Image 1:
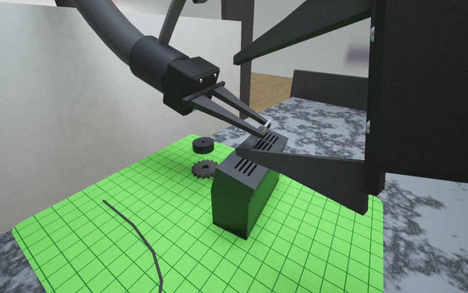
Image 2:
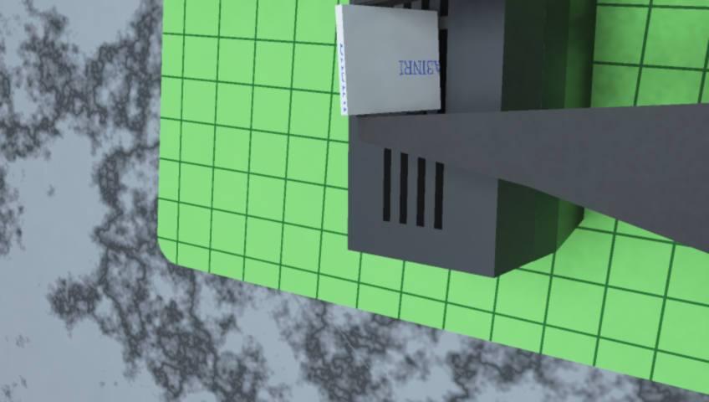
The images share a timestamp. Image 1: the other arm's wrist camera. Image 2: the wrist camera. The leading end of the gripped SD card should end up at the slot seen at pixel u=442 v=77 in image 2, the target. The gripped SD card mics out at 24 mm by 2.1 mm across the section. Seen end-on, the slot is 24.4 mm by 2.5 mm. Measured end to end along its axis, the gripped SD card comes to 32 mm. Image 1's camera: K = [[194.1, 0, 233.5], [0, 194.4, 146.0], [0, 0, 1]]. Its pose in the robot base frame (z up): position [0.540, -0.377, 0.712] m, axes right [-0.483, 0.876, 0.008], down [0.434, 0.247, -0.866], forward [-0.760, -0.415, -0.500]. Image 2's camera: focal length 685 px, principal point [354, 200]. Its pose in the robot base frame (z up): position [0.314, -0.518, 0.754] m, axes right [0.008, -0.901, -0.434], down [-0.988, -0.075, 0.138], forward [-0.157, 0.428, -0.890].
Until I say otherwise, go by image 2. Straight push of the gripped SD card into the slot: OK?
No. Tilt the gripped SD card's back end 2 deg toward the top of the picture and 8 deg toward the viewer, pivoting on its leading end. Twist it 3 deg clockwise, as seen from its back end. Shift the gripped SD card 4.1 mm toward the bottom of the picture and 0.6 mm away from the viewer. Then push it straight in.
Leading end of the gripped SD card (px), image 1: [257, 141]
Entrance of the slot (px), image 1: [258, 143]
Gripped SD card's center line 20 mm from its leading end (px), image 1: [263, 130]
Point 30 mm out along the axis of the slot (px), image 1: [264, 124]
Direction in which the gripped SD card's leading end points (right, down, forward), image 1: [-0.35, 0.73, 0.59]
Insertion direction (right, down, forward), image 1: [-0.21, 0.79, 0.58]
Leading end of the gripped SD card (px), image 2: [436, 60]
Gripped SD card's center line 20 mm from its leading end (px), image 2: [379, 60]
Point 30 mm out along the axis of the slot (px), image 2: [371, 75]
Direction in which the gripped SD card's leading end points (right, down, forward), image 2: [0.74, -0.13, 0.66]
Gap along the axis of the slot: 4.3 mm
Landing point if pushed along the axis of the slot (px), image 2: [445, 61]
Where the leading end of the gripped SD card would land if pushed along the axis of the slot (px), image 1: [256, 144]
